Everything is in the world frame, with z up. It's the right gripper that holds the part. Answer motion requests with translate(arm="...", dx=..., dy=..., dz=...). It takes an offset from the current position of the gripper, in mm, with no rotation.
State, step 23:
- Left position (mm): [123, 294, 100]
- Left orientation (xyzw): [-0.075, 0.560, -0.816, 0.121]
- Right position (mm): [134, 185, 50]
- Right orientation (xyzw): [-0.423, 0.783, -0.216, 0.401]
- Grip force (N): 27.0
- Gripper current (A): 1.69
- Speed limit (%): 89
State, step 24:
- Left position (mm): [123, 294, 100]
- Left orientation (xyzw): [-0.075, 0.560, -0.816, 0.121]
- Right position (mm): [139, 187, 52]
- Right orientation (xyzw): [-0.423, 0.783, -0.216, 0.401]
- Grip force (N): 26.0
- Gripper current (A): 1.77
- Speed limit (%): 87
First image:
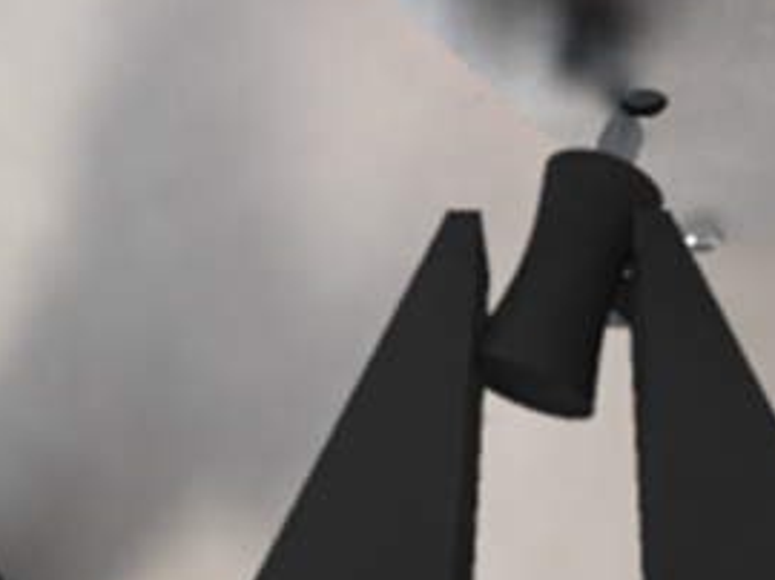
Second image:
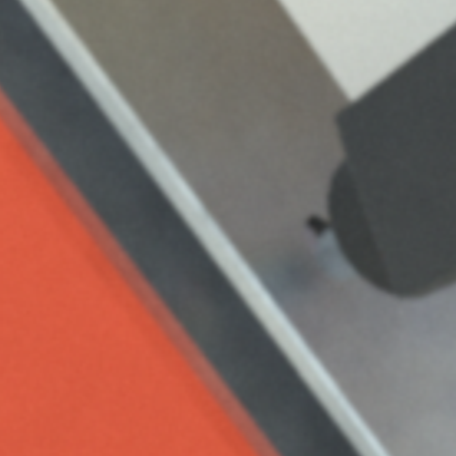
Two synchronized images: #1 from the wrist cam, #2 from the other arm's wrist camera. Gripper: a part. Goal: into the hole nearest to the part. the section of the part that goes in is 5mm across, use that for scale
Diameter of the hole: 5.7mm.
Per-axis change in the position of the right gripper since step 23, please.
[5, 2, 2]
